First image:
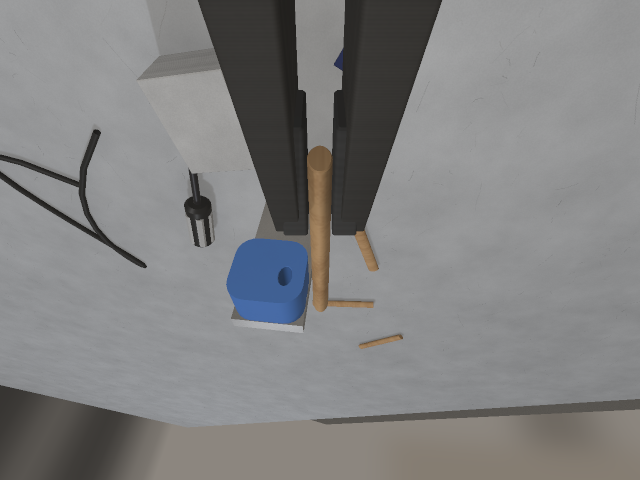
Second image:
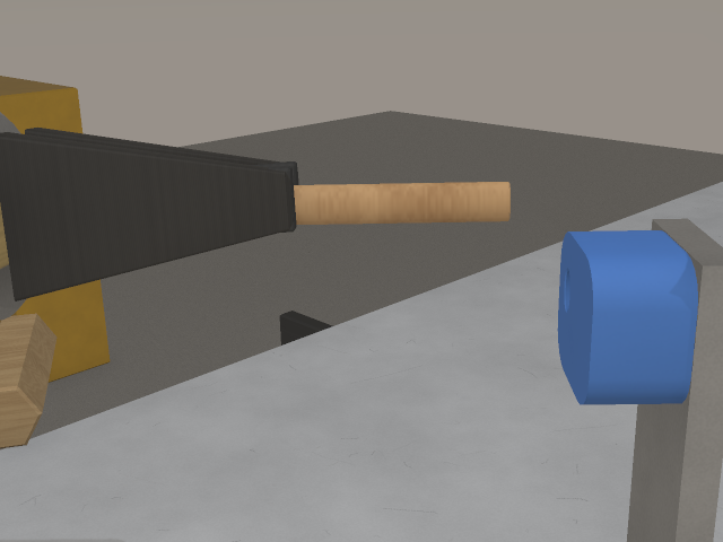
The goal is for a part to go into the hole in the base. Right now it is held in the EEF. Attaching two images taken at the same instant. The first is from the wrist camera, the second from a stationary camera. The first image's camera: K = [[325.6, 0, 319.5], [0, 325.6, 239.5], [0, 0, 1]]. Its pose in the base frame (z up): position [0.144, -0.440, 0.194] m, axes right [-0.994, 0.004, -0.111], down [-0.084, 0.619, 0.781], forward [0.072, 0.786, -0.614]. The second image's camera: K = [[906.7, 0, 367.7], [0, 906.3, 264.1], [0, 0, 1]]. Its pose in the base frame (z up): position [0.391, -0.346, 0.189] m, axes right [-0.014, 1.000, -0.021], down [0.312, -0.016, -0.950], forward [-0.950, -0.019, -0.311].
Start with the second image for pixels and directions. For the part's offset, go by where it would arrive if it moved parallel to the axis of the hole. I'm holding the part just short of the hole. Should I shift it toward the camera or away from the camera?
I should shift it toward the camera.
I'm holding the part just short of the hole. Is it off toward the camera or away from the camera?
It's off away from the camera.
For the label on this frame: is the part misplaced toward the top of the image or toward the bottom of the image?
Top
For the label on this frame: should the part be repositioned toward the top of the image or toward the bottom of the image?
Bottom
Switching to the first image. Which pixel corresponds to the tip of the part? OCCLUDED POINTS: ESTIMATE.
(320, 300)
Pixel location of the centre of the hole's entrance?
(285, 275)
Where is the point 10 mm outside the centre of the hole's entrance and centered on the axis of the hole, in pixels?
(283, 264)
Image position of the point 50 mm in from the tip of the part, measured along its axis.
(320, 225)
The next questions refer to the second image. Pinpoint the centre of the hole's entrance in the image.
(567, 290)
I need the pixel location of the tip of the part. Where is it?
(509, 201)
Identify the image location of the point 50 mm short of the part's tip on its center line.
(325, 204)
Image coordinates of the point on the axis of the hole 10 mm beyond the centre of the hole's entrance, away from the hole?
(527, 290)
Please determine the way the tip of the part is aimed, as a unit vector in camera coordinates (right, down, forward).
[1.00, -0.02, -0.02]
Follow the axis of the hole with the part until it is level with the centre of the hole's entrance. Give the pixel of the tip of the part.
(555, 200)
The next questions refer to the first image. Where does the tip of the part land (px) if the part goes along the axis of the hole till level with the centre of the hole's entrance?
(320, 313)
